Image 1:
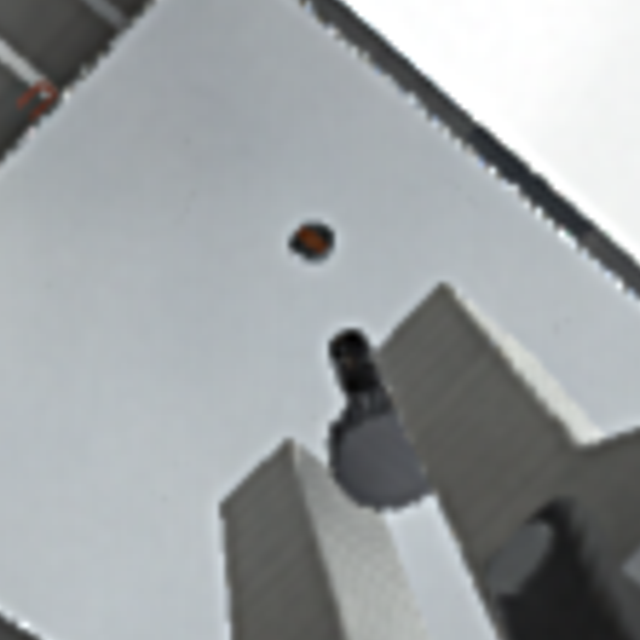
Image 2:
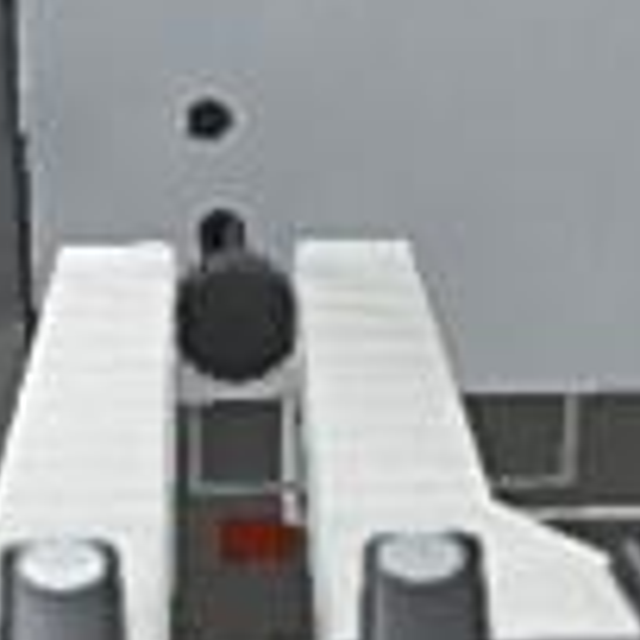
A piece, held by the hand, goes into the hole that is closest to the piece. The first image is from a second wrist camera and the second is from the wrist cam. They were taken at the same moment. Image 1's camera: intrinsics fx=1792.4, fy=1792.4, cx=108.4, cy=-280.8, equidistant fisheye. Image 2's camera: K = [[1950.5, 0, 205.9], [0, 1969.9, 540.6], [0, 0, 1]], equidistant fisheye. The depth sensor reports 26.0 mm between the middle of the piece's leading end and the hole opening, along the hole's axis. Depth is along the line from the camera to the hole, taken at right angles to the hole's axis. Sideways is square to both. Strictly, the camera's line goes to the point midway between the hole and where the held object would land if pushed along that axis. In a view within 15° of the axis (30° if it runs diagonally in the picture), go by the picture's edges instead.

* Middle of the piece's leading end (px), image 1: (348, 346)
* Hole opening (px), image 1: (312, 243)
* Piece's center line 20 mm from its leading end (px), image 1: (390, 458)
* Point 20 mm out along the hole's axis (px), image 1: (349, 317)
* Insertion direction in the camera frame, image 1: [-0.06, -0.07, 1.00]
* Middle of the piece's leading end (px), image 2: (220, 229)
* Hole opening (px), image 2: (208, 122)
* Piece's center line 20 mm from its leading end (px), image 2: (236, 323)
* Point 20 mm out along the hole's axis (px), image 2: (207, 196)
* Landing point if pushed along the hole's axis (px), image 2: (219, 129)
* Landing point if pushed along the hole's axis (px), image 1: (300, 246)
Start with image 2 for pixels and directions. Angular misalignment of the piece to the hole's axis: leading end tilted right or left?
Left
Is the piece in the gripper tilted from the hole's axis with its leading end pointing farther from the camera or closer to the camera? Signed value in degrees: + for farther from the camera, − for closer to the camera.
+2
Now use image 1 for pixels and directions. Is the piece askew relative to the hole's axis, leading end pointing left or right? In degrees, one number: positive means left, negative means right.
-2
